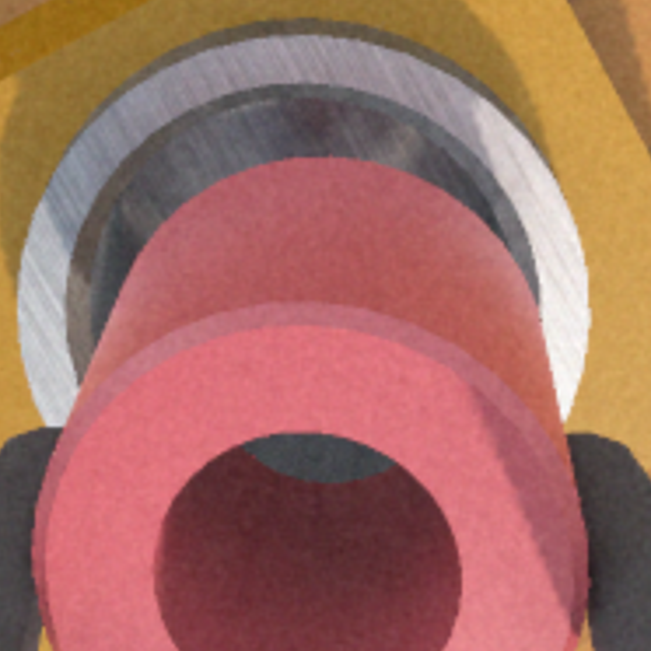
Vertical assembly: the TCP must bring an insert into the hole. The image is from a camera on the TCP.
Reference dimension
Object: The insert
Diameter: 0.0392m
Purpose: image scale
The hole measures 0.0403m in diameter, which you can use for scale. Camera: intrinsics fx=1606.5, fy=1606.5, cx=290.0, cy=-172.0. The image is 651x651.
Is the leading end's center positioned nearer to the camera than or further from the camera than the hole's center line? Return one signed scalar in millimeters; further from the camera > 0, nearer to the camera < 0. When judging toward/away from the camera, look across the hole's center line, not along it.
+2
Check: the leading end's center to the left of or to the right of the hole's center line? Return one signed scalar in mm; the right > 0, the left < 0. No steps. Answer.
+2
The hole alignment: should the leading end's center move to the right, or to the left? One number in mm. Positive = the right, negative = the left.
-2
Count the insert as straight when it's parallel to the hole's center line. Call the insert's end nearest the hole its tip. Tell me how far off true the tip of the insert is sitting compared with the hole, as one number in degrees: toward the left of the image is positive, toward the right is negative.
-3°
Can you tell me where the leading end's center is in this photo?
(326, 369)
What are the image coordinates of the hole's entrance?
(302, 314)
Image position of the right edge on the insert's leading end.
(547, 376)
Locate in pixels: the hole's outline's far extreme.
(301, 518)
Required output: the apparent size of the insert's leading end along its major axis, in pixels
440 px
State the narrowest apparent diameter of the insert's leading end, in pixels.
412 px
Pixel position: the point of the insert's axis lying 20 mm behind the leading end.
(315, 487)
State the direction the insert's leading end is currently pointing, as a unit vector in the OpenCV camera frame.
[0.07, -0.12, 0.99]
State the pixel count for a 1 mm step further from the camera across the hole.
10.3
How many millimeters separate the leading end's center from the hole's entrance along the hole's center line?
6 mm
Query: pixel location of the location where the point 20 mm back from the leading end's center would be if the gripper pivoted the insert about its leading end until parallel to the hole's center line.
(327, 488)
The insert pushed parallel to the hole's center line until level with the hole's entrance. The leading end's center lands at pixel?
(326, 338)
